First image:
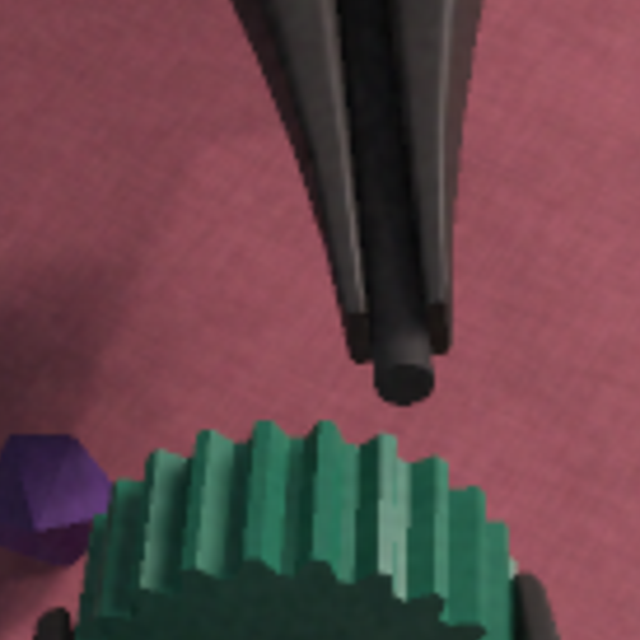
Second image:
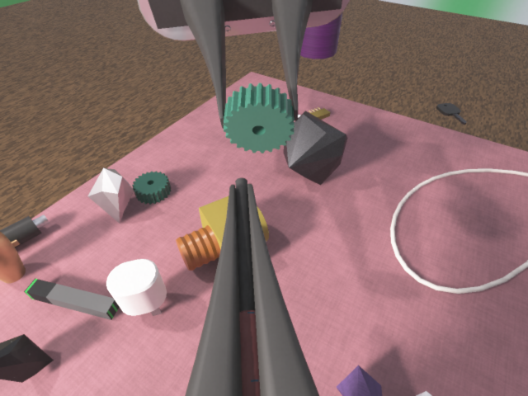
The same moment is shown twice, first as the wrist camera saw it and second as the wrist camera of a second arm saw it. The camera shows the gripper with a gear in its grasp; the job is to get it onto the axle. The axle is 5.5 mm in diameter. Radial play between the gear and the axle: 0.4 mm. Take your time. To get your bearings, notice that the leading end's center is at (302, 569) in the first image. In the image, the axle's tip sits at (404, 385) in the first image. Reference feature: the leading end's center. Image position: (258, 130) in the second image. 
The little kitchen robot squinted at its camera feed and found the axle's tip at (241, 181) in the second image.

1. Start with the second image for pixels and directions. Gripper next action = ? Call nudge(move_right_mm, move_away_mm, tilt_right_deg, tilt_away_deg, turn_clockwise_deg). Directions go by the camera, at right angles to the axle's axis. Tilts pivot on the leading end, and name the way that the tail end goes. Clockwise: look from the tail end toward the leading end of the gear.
nudge(-9.7, 6.6, -5, 3, 0)
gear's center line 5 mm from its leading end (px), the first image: (299, 618)
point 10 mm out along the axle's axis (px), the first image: (414, 469)
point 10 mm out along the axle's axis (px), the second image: (240, 164)
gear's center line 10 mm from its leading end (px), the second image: (259, 115)
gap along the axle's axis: 24.8 mm
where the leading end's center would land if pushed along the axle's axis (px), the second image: (262, 170)
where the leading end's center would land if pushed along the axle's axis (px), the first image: (288, 345)

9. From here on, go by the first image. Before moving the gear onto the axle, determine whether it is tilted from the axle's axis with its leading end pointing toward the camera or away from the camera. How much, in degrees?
away, 2 degrees
